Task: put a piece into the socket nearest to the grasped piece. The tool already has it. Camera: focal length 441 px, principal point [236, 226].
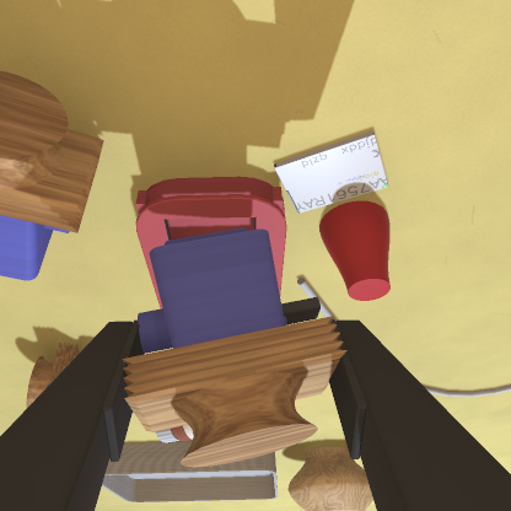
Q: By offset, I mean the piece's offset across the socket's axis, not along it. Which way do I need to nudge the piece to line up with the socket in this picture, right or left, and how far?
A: Right, 1.5 mm

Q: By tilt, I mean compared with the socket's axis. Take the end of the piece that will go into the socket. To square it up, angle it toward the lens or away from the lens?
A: Away from the lens

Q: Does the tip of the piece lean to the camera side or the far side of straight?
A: It leans to the camera side, by 2.7°.

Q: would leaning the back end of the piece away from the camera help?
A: no

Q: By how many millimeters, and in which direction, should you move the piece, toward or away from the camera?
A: 12.7 mm away from the camera

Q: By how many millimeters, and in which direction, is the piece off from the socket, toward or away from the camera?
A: 12.7 mm toward the camera

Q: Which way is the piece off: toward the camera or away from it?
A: Toward the camera, 12.7 mm.

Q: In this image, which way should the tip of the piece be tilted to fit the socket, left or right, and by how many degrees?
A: Right, 12.1 degrees

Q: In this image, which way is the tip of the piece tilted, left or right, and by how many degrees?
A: Left, 12.1 degrees
